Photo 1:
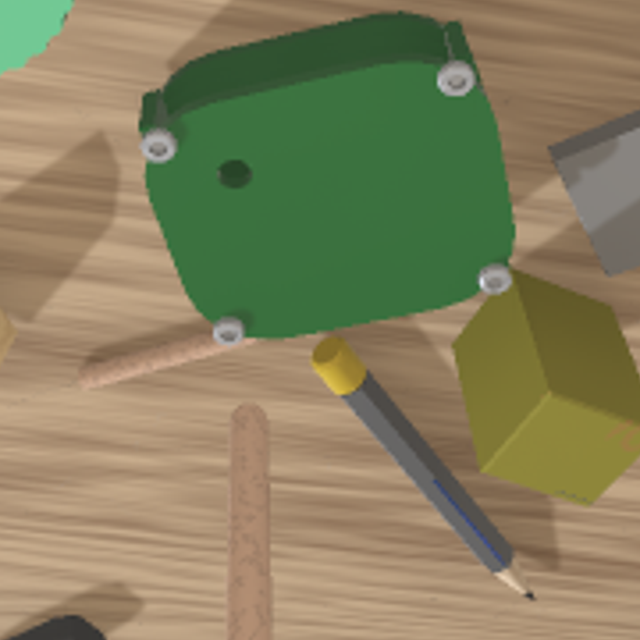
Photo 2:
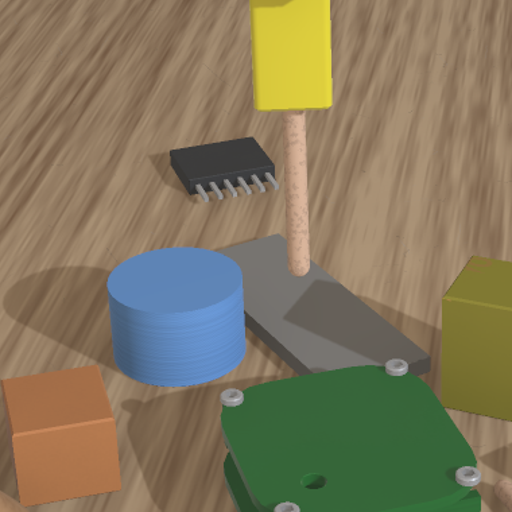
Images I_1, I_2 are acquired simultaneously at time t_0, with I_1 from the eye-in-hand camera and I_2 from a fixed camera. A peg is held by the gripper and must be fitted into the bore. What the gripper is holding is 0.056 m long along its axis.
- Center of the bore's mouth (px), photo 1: (234, 174)
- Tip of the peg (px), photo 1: (248, 408)
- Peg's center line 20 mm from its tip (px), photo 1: (248, 538)
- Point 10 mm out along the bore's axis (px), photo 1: (234, 208)
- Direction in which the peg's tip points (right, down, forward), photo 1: [0.00, -0.53, 0.85]
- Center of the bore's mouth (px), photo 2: (313, 481)
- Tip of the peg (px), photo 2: (299, 275)
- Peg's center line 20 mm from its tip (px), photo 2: (296, 197)
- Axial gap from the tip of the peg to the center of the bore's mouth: 56.1 mm
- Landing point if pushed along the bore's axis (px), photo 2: (306, 475)
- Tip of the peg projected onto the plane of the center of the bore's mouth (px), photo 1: (248, 166)

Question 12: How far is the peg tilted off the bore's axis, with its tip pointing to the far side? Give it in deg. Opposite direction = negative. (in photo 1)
0

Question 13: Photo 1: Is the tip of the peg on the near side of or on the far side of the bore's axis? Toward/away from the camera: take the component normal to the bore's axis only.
Near side
